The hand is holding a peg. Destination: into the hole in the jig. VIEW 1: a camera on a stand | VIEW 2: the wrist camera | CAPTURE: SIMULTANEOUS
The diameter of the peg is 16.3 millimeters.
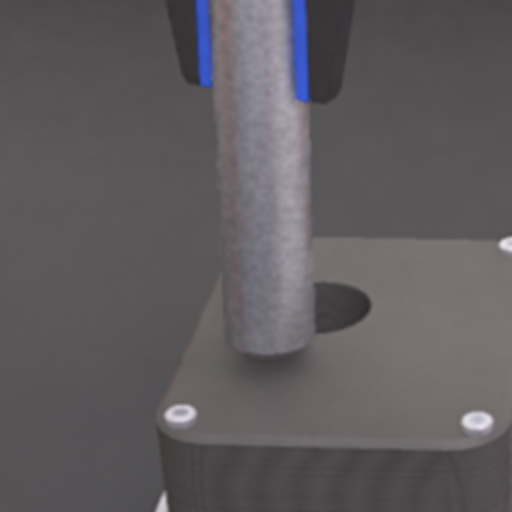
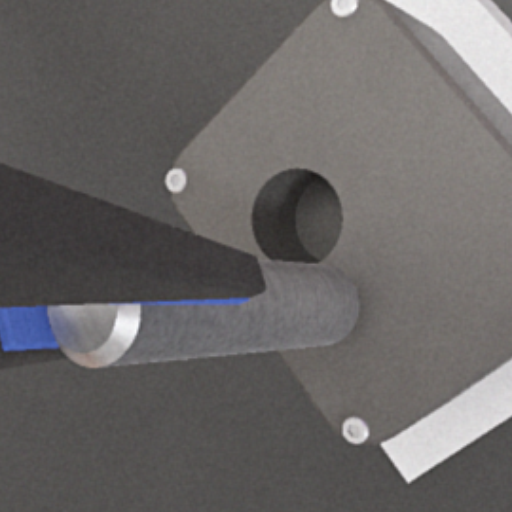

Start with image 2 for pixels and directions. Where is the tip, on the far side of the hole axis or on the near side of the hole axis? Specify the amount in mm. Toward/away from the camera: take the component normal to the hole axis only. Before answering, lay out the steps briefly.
Image 2: tip at (325, 305), hole at (295, 218)
Image 1: tip at (270, 345), hole at (316, 307)
Let g be the gap along the axis, d the offset away from image 2's camera, and s the offset downward in image 2
s ≈ 18.3 mm
In image 2 it looks -6.1 mm out along the axis: 0.43 g + 0.9 d - 0.11 s = -6.1
In image 1 it looks -6.1 mm out along the axis: 0.88 g + 0.33 d - 0.33 s = -6.1
Solving: g = 2.0 mm, d = -5.5 mm
Final answer: near side, 5.5 mm
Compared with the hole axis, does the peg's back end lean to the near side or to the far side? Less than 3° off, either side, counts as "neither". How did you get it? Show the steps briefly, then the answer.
Tip at (325, 305)
50 mm back along its center line: (186, 306)
If it were straight, that would be at (193, 333)
The difference has a component of 5.0 px to the far side
At about 5.42 px/mm, that's 5.0 / 5.42 = 0.9 mm
Its back end leans asin(0.9 / 50) = 1° that way, so its tip points to the near side
Final answer: neither
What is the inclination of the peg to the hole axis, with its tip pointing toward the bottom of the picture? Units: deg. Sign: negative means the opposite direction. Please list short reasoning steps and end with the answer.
Tip at (325, 305)
50 mm back along its center line: (186, 306)
If it were straight, that would be at (193, 333)
The difference has a component of 27.8 px toward the top of the picture
At about 6.47 px/mm, that's 27.8 / 6.47 = 4.3 mm
Its back end leans asin(4.3 / 50) = 5° that way, so its tip points toward the bottom of the picture
Final answer: 5
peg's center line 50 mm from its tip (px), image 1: (260, 81)
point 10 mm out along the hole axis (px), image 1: (312, 260)
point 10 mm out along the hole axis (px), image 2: (273, 219)
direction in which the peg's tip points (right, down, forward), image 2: [0.58, 0.00, 0.82]
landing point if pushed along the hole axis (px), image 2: (329, 304)
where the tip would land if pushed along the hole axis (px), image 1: (271, 355)
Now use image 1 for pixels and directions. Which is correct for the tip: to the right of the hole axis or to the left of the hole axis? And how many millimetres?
left, 9.0 mm
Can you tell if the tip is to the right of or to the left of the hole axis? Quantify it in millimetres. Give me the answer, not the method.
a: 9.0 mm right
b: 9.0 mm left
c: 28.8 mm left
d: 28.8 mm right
b
